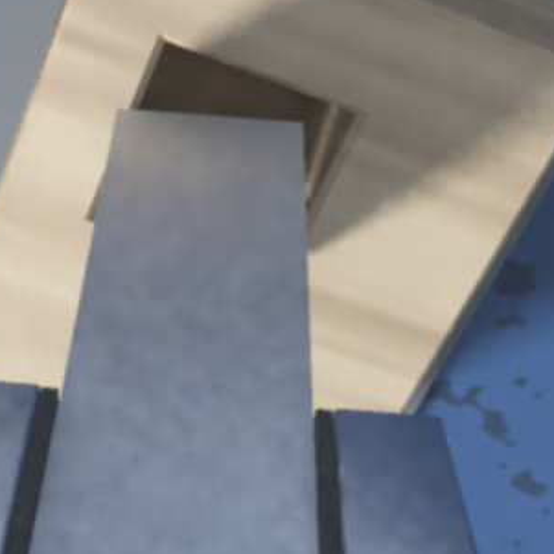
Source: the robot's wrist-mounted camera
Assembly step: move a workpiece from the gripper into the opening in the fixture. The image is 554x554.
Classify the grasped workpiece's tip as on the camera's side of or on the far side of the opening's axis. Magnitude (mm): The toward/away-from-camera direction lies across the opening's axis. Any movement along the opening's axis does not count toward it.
2.3 mm to the far side
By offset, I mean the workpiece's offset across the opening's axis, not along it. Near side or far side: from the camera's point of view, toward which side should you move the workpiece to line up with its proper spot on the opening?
Near side
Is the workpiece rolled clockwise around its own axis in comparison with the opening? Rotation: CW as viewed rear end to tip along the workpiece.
No
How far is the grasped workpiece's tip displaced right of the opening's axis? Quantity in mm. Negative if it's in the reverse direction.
-1.7
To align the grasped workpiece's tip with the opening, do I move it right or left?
Right
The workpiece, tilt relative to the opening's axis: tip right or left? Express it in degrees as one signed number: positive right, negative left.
0
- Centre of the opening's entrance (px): (222, 167)
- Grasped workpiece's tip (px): (203, 197)
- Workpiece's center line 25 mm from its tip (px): (192, 337)
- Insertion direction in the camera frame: [0.07, -0.57, 0.82]
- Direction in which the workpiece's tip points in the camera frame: [0.06, -0.57, 0.82]
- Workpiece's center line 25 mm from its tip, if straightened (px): (191, 336)
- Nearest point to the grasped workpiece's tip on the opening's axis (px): (222, 177)
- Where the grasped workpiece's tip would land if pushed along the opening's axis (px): (204, 187)
